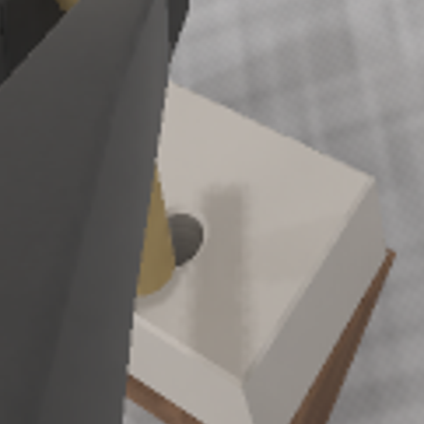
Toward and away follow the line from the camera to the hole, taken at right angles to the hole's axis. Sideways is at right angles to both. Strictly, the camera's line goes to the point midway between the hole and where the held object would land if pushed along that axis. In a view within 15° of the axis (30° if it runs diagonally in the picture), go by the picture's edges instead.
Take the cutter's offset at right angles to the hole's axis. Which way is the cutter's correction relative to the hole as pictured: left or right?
Right
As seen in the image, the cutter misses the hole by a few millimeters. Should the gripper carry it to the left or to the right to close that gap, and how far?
To the right, 6.3 mm
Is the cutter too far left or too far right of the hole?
left
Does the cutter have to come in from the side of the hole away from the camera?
No
